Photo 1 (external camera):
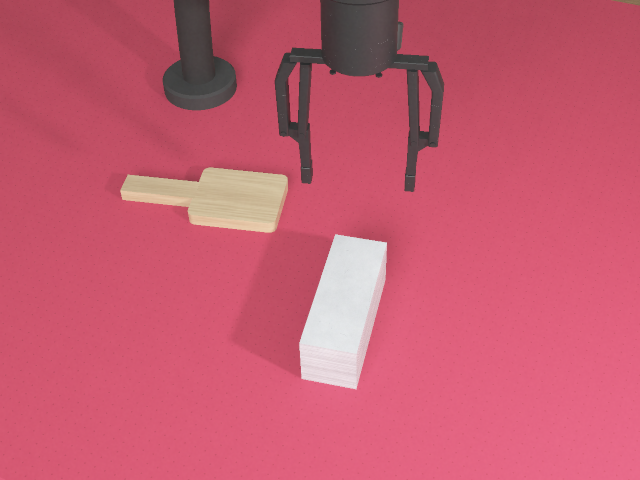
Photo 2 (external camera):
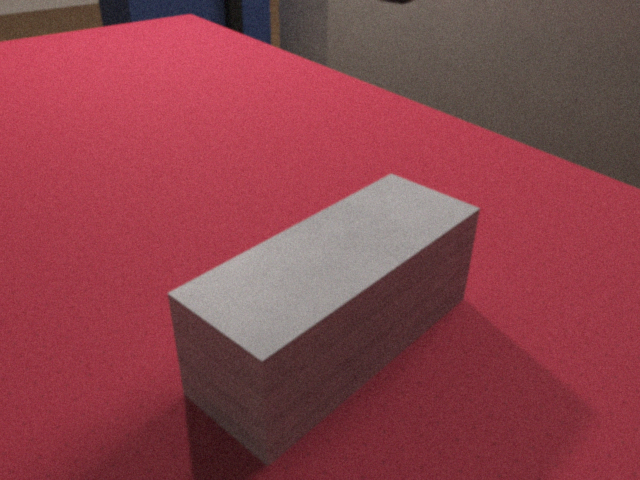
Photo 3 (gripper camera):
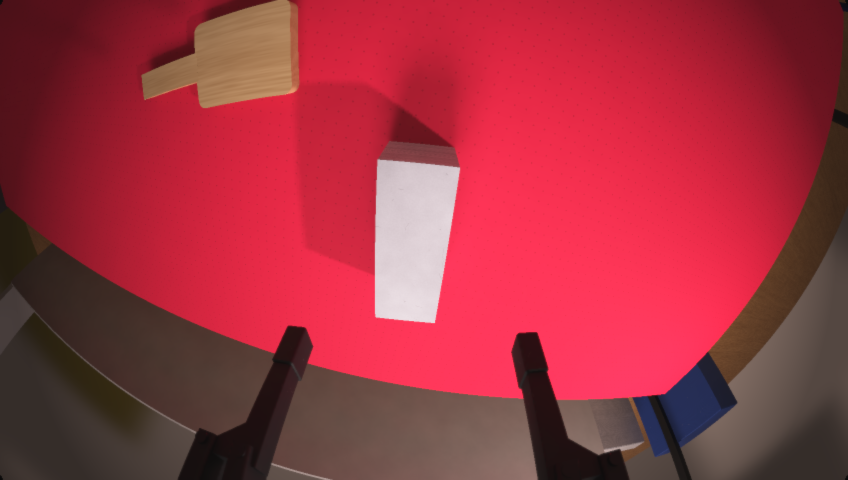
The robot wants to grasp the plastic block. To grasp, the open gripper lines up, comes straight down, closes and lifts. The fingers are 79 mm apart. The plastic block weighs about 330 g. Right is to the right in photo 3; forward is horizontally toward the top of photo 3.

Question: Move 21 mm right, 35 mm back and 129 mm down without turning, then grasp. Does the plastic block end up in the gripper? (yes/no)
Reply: no
